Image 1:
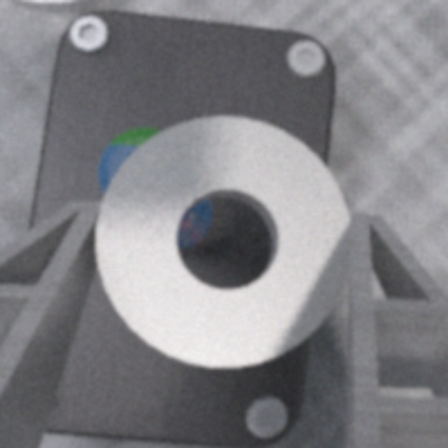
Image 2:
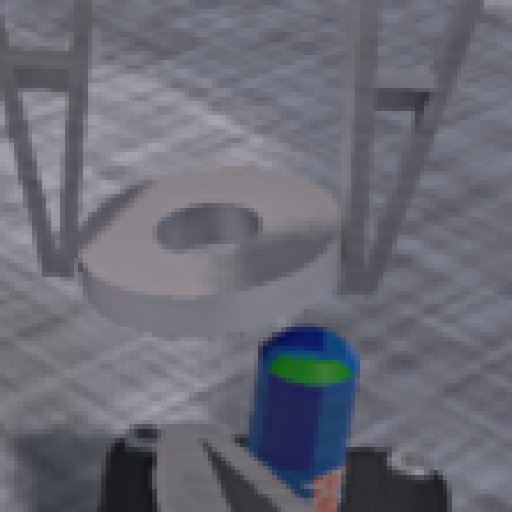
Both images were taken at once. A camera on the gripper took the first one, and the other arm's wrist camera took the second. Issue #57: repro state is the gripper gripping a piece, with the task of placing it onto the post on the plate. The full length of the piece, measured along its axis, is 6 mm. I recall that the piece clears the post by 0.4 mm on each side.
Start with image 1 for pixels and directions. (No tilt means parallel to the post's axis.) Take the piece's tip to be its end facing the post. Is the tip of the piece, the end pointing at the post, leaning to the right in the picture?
No
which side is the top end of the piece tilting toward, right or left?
right
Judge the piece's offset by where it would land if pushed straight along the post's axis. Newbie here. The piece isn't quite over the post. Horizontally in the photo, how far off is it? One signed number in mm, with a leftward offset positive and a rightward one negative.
-11 mm
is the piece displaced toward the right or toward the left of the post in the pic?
toward the right
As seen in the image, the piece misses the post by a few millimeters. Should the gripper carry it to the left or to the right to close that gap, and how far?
To the left, 11 mm
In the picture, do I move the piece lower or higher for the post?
Move it higher in the picture.
